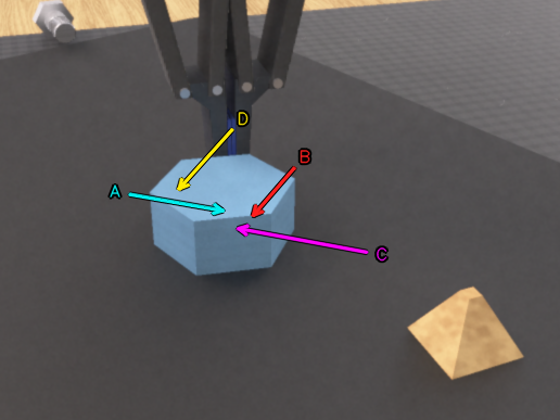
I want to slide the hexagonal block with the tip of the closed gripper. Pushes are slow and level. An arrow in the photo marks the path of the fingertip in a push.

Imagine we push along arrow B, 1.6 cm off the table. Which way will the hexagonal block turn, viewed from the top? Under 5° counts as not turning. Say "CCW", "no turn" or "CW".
CW
